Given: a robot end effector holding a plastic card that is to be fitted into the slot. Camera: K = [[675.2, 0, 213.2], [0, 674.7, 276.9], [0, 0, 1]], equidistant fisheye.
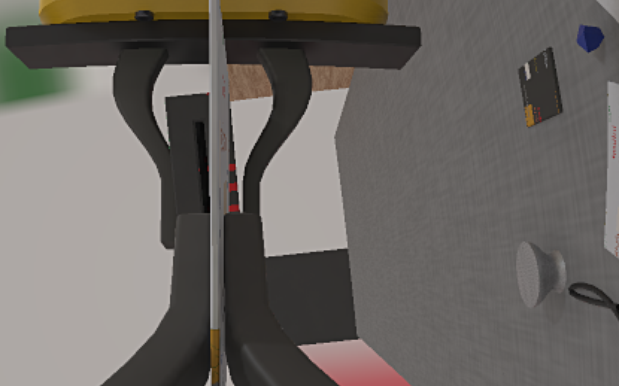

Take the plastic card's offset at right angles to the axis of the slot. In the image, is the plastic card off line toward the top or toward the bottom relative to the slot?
Toward the top

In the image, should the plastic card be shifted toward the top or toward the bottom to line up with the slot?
Toward the bottom

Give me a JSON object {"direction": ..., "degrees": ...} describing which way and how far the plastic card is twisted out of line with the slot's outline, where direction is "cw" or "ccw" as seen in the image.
{"direction": "cw", "degrees": 5.0}

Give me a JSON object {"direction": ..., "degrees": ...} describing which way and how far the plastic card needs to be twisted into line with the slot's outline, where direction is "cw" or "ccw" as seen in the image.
{"direction": "ccw", "degrees": 5.0}

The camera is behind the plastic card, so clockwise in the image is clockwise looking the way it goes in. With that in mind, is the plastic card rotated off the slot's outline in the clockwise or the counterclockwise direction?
It's rotated off in the clockwise direction.

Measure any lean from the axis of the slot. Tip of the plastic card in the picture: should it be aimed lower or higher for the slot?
higher

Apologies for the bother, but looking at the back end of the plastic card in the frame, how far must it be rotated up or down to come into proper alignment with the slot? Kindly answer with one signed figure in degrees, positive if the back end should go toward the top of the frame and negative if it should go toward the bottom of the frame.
-3.4°

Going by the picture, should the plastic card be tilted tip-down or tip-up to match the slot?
tip-up

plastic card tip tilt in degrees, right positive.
1.5

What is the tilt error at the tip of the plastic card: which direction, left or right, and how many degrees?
Right, 1.5°

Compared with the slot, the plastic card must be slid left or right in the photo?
Left

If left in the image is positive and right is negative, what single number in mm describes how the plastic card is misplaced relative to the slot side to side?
-3.9 mm

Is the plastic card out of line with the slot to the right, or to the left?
right
